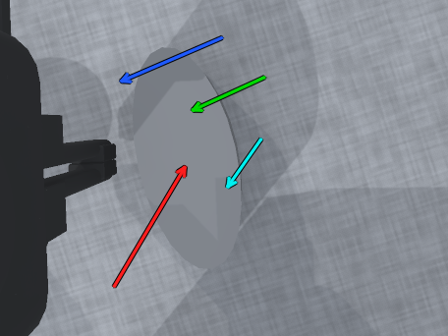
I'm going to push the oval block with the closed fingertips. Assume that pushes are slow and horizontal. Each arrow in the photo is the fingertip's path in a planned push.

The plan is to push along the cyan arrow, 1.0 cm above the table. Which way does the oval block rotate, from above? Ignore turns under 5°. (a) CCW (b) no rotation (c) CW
c
